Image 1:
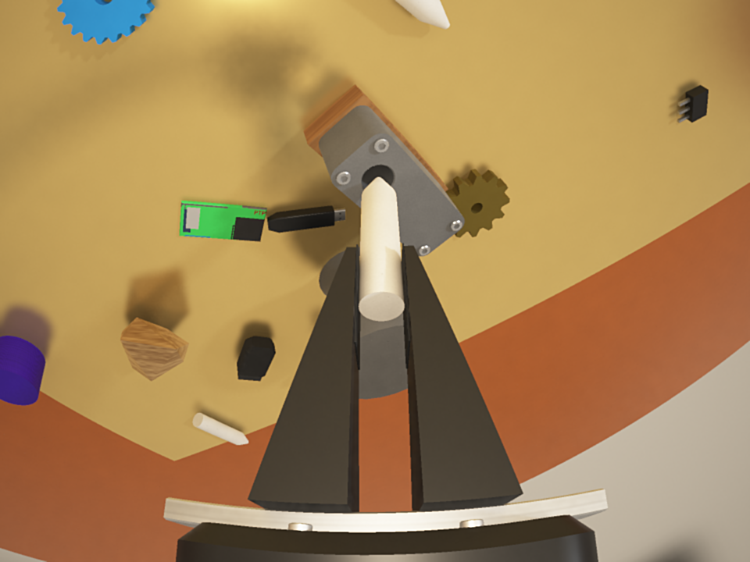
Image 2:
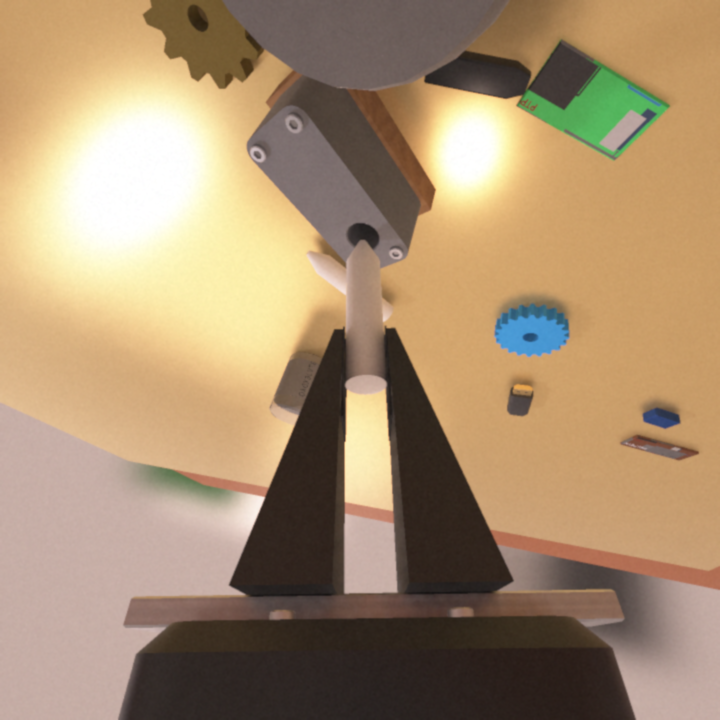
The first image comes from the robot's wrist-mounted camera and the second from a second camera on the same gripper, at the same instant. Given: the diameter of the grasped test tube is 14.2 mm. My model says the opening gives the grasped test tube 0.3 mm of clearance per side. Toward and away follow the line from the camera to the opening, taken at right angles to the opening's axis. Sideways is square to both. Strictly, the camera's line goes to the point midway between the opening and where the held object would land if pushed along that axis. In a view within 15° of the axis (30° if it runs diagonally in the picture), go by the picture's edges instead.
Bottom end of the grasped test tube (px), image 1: [378, 180]
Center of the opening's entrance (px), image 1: [378, 180]
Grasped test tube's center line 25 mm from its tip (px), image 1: [379, 215]
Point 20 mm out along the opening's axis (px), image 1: [391, 205]
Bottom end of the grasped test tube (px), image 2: [362, 242]
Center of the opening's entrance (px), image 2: [363, 237]
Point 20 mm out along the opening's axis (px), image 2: [351, 269]
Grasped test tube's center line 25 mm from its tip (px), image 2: [363, 285]
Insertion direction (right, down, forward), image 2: [0.25, -0.83, 0.50]
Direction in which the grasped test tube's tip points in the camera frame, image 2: [-0.01, -0.85, 0.53]
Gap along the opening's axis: 2 mm
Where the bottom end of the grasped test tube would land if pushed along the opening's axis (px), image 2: [363, 239]
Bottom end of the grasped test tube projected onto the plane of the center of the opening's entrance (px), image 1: [377, 178]
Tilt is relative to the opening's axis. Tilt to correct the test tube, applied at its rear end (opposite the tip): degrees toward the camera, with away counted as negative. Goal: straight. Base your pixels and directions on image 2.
-5°
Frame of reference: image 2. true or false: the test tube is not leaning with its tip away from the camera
false
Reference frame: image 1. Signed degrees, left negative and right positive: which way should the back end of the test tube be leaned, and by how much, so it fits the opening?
+14°
